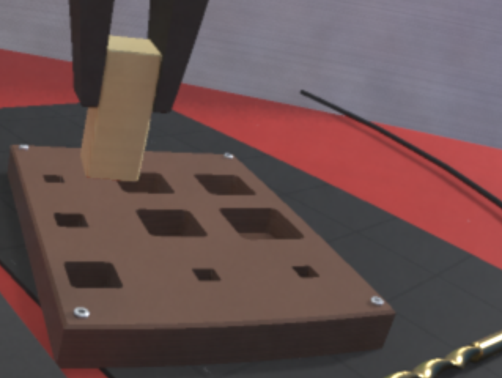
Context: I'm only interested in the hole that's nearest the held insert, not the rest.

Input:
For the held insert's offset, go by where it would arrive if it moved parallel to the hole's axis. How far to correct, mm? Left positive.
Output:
-0.9 mm

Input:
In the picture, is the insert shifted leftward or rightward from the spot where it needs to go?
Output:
It's shifted leftward.

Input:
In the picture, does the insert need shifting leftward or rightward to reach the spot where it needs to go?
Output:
It needs shifting rightward.

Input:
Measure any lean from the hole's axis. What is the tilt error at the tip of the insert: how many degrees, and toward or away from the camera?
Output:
4° away from the camera

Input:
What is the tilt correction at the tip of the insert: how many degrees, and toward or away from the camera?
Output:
4° toward the camera

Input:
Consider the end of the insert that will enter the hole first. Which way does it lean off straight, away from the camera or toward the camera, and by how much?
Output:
Away from the camera, 4°

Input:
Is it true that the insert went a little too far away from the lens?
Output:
No

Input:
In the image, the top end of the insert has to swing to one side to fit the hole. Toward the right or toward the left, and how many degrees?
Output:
Toward the left, 2°

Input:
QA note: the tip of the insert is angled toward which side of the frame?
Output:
Left

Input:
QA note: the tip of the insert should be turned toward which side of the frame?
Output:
Right
